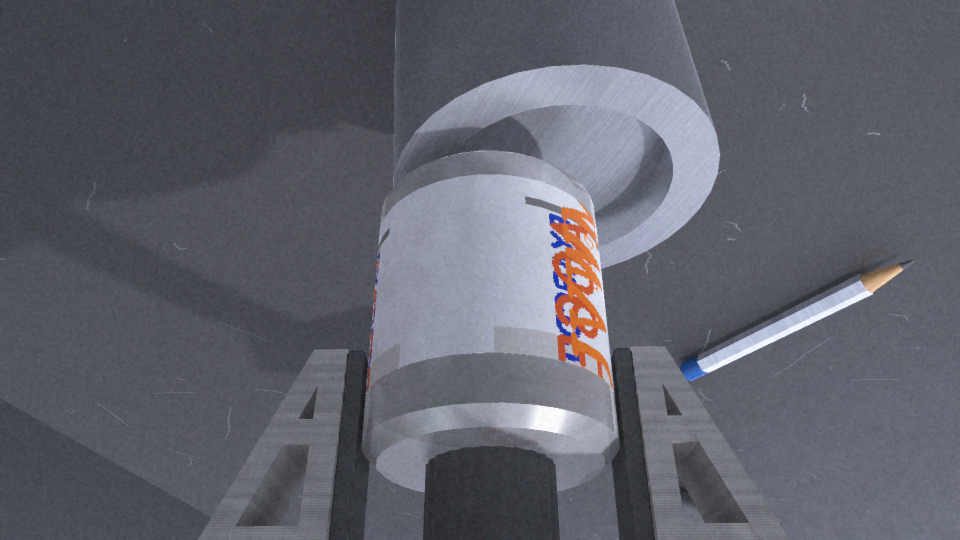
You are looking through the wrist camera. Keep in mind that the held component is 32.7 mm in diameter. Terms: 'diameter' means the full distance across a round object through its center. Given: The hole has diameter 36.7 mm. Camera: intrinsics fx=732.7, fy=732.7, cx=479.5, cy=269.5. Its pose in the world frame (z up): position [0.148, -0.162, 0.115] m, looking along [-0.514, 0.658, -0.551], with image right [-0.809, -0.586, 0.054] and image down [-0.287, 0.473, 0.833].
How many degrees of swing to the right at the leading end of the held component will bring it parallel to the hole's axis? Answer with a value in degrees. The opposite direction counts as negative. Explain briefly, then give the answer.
Leading end at (487, 212)
30 mm back along its center line: (489, 392)
If it were straight, that would be at (501, 390)
The difference has a component of 11.8 px to the left
At about 7.48 px/mm, that's 11.8 / 7.48 = 1.6 mm
Its back end leans asin(1.6 / 30) = 3° that way, so its leading end points to the right
=> -3
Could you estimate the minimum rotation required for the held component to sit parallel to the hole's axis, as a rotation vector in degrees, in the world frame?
[2, -2, 0]
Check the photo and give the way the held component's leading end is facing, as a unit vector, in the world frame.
[-0.03, -0.04, -1.00]
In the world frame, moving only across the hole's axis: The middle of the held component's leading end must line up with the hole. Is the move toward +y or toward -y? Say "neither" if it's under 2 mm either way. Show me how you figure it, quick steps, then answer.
Move to the right ≈ 10.8 mm, along [-0.74, -0.68, 0.00]
Move away from the viewer ≈ 0.2 mm, along [-0.68, 0.74, 0.00]
y: 10.8 × -0.68 + 0.2 × 0.74 = -7.2 mm
=> -y
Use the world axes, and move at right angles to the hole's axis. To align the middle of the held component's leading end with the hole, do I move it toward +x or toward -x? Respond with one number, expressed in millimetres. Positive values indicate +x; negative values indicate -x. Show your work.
Move to the right ≈ 10.8 mm, along [-0.74, -0.68, 0.00]
Move away from the viewer ≈ 0.2 mm, along [-0.68, 0.74, 0.00]
x: 10.8 × -0.74 + 0.2 × -0.68 = -8.1 mm
=> -8.1
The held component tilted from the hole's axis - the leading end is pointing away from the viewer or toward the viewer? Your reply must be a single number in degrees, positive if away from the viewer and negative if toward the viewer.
-1
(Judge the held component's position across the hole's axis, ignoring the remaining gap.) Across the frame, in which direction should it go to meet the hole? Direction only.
right
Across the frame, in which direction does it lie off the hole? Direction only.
left
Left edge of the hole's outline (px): (439, 204)
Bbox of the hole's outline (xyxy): [438, 104, 673, 257]
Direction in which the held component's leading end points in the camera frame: [0.00, -0.84, 0.54]
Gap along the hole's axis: 2.9 mm
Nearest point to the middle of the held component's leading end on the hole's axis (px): (556, 205)
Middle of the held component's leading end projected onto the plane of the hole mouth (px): (486, 198)
